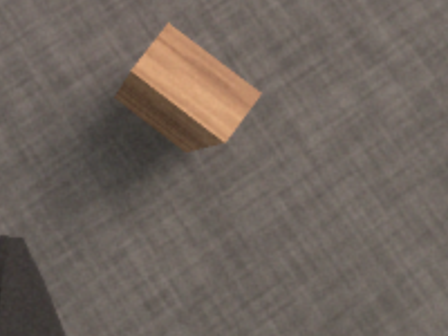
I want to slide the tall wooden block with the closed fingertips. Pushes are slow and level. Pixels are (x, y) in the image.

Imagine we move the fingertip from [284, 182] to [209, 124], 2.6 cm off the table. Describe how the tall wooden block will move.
It slides along with almost no turn.
